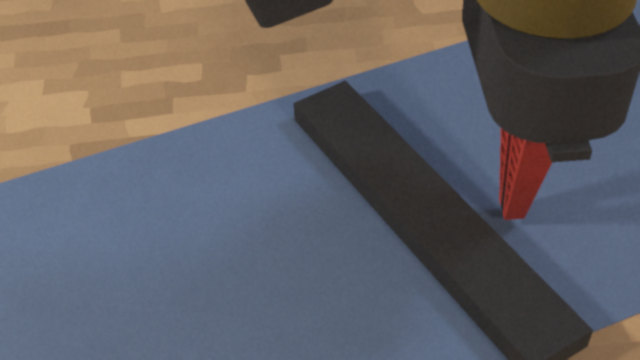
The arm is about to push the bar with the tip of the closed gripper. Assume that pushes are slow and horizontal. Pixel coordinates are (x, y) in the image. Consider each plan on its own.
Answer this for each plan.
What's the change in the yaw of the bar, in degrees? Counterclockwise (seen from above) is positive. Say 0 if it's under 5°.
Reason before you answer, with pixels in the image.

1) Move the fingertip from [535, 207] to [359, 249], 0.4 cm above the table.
Center of mass: [425, 212]
Looking along the push, its line passes 1.2 cm left of the center of mass.
Pushing on the left turns it clockwise.
Answer: -34

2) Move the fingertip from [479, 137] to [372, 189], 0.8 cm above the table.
Center of mass: [425, 212]
Looking along the push, its line passes 2.7 cm right of the center of mass.
Pushing on the right turns it counterclockwise.
Answer: 21
